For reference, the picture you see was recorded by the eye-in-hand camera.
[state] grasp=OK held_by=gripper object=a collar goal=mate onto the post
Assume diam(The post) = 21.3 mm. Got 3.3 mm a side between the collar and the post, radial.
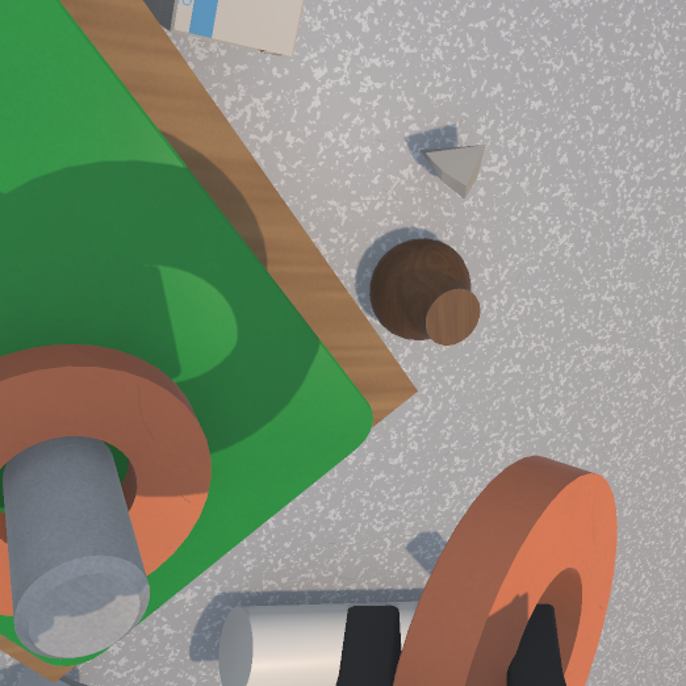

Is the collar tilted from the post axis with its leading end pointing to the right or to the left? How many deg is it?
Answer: 30° left
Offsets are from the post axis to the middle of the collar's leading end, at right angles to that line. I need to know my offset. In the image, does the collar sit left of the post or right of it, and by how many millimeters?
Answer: Right of it, 56.7 mm
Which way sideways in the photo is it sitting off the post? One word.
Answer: right
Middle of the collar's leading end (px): [489, 629]
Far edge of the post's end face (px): [106, 647]
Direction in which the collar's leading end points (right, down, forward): [-0.85, -0.19, 0.49]
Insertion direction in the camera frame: [-0.47, -0.38, 0.80]
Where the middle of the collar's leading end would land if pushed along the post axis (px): [398, 503]
